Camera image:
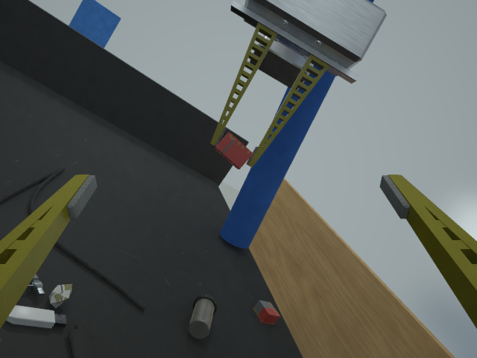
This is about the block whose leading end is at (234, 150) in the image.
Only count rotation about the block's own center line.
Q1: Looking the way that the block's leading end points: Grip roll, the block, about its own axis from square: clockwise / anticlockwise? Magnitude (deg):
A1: anticlockwise, 12°

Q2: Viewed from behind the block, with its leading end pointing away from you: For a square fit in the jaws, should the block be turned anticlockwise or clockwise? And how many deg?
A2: clockwise, 12°

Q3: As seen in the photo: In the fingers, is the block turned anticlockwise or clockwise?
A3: clockwise
